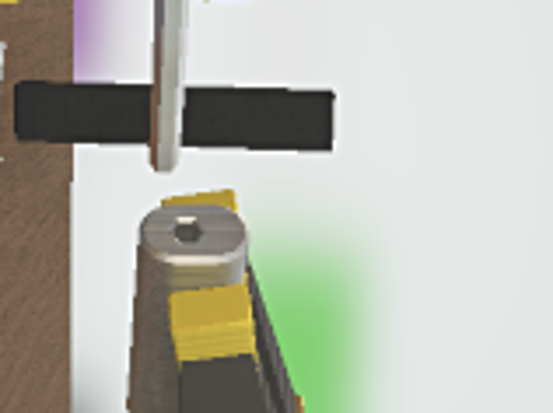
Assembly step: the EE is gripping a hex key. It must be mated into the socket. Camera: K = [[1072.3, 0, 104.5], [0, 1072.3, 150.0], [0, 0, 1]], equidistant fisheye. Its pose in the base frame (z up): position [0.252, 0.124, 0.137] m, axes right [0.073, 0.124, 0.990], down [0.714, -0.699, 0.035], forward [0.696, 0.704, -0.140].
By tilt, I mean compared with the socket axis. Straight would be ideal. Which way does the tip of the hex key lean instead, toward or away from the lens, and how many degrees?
Away from the lens, 4.8°
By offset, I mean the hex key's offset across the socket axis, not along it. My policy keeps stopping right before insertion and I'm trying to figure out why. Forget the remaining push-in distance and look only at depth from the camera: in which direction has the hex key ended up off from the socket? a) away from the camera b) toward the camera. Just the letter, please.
a
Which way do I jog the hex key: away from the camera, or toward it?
toward
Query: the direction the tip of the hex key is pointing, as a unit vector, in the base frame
[0.99, 0.08, -0.08]
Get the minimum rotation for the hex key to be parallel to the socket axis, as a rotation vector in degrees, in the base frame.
[0, 1, -5]
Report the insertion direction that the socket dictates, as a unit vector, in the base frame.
[1.00, 0.00, -0.09]
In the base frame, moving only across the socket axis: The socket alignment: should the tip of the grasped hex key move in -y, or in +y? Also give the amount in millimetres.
-y, 7.2 mm
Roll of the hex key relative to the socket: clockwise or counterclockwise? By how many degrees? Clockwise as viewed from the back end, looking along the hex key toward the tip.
Unclear from this view: probably between 28.0° clockwise and 8.0° counterclockwise. A closer look or another angle would help.
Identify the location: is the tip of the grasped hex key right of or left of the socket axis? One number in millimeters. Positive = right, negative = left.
-4.8
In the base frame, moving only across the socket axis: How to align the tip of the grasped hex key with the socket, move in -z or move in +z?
+z
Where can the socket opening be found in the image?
(187, 229)
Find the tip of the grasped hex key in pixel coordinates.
(163, 164)
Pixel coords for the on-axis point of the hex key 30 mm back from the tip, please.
(170, 27)
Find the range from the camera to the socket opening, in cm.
17.3 cm
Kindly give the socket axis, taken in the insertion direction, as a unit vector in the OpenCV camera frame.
[-0.02, 0.71, 0.71]
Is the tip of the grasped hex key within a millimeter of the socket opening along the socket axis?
no
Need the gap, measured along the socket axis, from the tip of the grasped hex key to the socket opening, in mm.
7.0 mm
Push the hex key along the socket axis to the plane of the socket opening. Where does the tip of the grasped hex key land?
(161, 193)
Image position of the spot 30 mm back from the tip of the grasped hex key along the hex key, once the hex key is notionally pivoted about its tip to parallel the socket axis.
(176, 16)
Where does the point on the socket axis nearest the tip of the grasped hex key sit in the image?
(190, 200)
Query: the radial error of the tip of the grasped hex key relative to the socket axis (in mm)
8.7 mm
